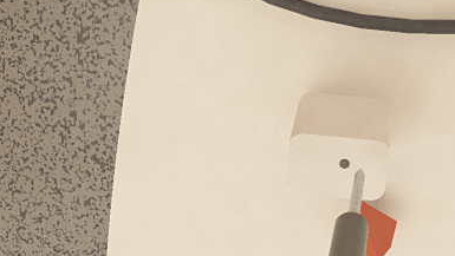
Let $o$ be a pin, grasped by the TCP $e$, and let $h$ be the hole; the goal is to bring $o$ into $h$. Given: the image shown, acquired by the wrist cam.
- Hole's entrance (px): (344, 163)
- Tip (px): (361, 168)
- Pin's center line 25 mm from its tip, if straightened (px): (360, 202)
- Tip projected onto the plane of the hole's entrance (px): (361, 162)
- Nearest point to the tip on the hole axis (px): (344, 169)
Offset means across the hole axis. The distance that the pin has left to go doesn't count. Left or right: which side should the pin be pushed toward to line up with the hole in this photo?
left
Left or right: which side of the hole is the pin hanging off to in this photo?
right
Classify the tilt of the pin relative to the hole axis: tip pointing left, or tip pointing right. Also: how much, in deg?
Right, 4°
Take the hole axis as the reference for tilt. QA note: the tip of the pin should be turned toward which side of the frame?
Left
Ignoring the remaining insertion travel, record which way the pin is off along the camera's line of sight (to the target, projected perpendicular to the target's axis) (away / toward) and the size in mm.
Toward, 0.8 mm
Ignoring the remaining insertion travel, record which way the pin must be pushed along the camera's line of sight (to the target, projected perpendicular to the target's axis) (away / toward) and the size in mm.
Away, 0.8 mm
